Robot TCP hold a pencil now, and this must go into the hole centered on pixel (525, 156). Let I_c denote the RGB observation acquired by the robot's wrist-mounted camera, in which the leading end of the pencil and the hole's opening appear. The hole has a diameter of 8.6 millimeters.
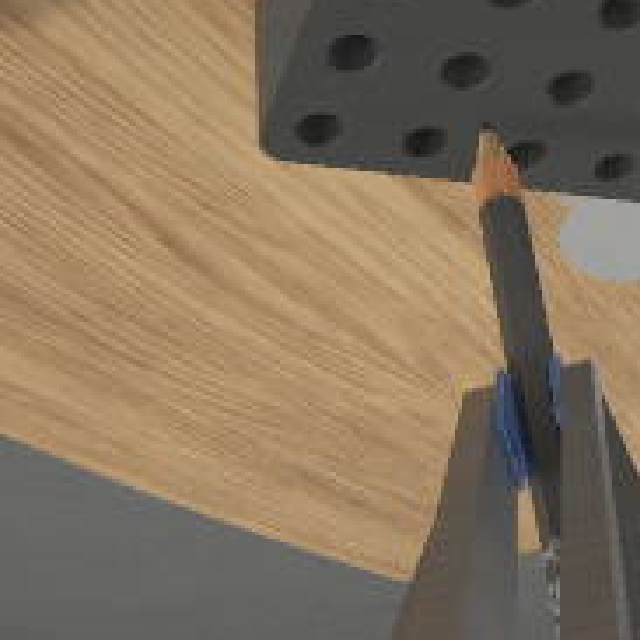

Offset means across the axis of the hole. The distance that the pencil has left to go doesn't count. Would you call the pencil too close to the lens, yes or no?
Yes

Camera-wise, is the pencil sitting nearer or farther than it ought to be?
nearer

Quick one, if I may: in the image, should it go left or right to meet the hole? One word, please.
right

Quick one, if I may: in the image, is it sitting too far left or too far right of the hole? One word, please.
left

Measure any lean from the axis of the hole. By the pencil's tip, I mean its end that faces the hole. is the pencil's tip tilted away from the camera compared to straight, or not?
no

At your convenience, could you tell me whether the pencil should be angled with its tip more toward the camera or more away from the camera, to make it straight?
Away

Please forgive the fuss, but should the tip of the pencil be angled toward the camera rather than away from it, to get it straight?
No
